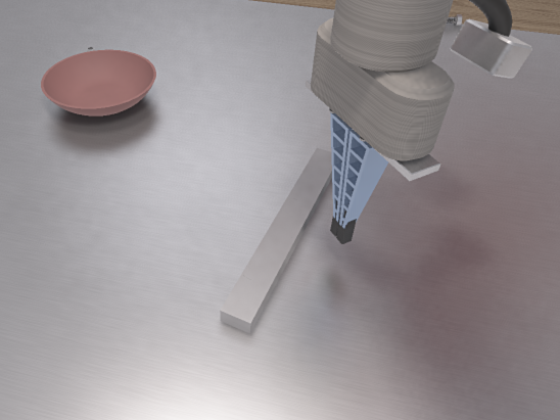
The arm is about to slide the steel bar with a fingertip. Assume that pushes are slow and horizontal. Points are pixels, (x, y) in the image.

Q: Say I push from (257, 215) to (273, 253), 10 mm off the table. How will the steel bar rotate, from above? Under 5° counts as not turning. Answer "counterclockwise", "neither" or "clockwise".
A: counterclockwise
